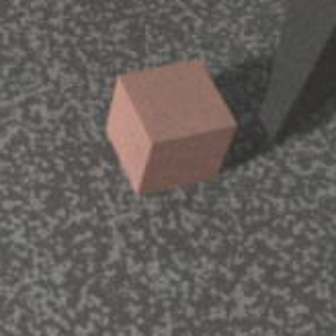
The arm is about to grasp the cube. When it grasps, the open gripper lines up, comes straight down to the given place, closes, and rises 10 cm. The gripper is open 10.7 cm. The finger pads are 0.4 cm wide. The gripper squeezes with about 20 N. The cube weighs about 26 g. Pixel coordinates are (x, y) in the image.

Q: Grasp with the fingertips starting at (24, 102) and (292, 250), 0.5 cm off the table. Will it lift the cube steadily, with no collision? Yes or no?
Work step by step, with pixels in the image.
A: Way in: clear.
The fingers overlap it by 2.6 cm from their tips.
They meet a corner or a slope.
That's too steep for friction to hold.
Answer: No
